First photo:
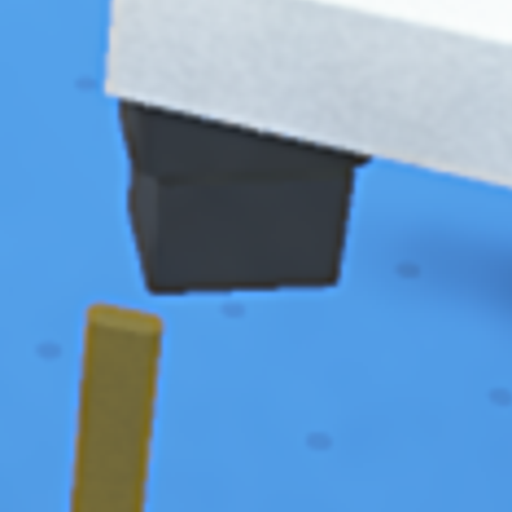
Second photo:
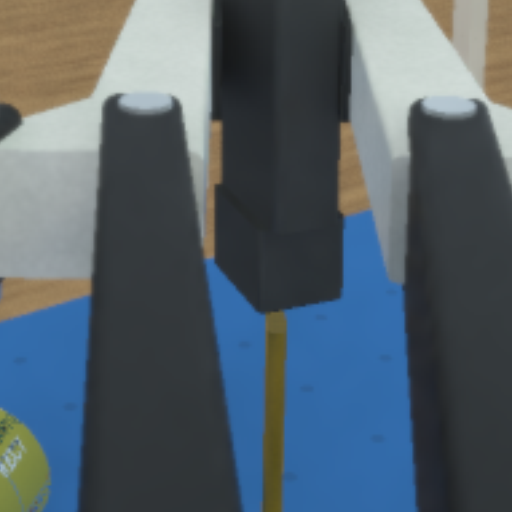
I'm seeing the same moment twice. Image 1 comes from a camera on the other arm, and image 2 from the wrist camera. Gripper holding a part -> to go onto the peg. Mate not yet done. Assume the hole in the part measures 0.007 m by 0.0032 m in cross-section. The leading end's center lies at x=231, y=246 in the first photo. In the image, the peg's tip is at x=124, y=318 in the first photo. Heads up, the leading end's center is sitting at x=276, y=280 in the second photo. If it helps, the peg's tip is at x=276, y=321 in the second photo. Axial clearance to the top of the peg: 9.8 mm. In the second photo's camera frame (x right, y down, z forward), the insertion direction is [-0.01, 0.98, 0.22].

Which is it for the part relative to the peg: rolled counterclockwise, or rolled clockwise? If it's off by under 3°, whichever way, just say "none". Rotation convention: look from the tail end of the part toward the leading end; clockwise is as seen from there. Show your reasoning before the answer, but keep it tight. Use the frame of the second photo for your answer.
Across its leading end, its midline runs from x=234, y=288 to x=317, y=273
Matched to the peg, that would run from x=231, y=280 to x=322, y=281
So it's rolled about 22° counterclockwise
Final answer: counterclockwise
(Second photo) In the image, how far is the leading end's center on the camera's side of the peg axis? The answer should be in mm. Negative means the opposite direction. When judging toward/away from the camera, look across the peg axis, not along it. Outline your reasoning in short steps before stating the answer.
The second photo: leading end at x=276, y=280, peg at x=276, y=321
The first photo: leading end at x=231, y=246, peg at x=124, y=318
Let g be the gap along the axis, d the offset away from the second photo's camera, and s the offset to the right in the second photo
s ≈ -0.1 mm
In the second photo it looks 4.9 mm out along the axis: 0.88 g + 0.47 d = 4.9
In the first photo it looks 7.7 mm across the axis (right is positive): -0.98 d + 0.21 s = 7.7
Solving: g = 9.8 mm, d = -7.9 mm
Final answer: 7.9
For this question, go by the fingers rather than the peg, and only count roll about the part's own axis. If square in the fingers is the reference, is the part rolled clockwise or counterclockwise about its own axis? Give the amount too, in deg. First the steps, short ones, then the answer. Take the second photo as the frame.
Across its leading end, its midline runs from x=234, y=288 to x=317, y=273
Square in the fingers, that would run from x=231, y=280 to x=322, y=281
So it's rolled about 22° counterclockwise
Final answer: counterclockwise, 22°
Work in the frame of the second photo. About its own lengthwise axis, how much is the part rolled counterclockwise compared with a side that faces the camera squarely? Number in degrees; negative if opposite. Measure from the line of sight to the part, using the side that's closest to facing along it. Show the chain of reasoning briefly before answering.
Across its leading end, its midline runs from x=234, y=288 to x=317, y=273
Square to the camera, that would run from x=231, y=279 to x=322, y=281
So it's rolled about 24° counterclockwise
Final answer: 24
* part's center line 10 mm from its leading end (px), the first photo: x=243, y=143
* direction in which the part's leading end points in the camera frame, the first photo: [-0.07, 0.78, 0.62]
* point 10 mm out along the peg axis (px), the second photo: x=277, y=251
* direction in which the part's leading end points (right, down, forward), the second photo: [0.00, 0.97, 0.22]
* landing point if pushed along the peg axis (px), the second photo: x=275, y=352
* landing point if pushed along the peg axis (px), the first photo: x=219, y=341
